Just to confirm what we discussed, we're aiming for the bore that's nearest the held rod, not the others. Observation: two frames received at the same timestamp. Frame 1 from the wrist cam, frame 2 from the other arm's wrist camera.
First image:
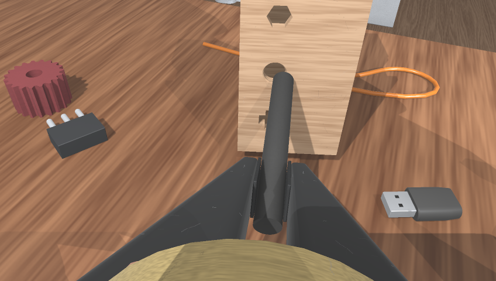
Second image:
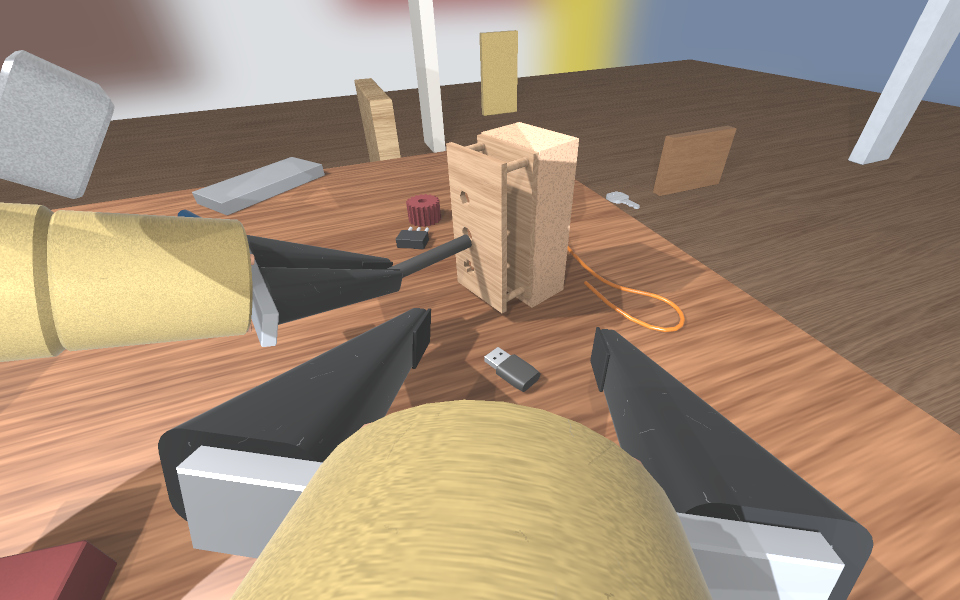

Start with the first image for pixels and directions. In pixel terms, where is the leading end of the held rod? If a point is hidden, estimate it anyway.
(283, 80)
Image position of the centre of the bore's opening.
(274, 73)
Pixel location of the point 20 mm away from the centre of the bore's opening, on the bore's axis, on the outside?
(275, 99)
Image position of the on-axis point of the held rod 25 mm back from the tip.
(279, 118)
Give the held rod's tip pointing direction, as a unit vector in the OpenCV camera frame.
[0.13, -0.70, 0.70]
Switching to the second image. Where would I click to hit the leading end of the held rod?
(467, 240)
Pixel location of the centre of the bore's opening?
(466, 234)
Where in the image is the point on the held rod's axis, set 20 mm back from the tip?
(441, 252)
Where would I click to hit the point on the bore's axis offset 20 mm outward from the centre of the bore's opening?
(442, 245)
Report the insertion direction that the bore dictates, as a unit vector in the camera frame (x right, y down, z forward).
[0.77, -0.41, 0.49]
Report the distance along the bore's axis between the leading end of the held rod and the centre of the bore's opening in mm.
2 mm
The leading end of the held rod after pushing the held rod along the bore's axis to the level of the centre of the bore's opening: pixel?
(470, 239)
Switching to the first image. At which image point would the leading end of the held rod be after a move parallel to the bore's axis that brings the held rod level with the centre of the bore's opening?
(283, 77)
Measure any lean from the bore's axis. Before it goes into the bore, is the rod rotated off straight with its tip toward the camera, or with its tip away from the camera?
It's rotated with its tip toward the camera.
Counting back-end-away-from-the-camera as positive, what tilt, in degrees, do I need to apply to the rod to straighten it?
-4 degrees
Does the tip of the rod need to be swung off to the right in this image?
No.
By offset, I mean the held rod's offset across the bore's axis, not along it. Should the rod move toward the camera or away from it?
toward
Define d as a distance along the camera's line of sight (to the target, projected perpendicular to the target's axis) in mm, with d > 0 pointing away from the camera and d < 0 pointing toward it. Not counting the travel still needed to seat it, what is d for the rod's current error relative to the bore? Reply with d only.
2
